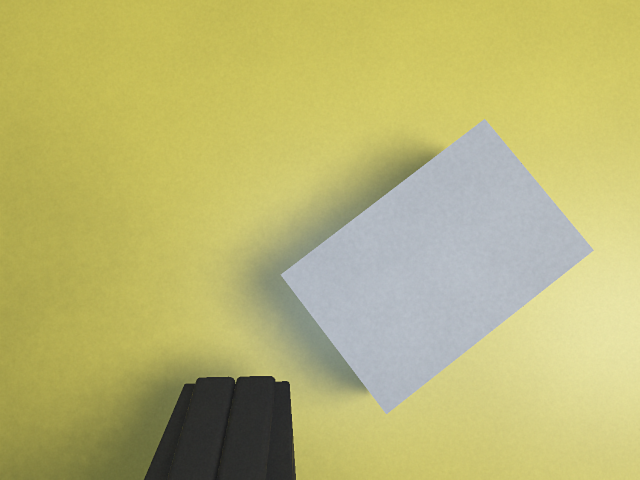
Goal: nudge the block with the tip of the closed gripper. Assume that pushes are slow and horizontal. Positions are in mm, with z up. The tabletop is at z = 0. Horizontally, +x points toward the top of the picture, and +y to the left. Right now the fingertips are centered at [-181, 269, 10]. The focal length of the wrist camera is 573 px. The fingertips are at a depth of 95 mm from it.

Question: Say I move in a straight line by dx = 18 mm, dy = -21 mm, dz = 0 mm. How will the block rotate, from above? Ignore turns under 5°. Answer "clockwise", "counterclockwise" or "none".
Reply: none

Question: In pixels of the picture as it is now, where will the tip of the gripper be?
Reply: [370, 329]
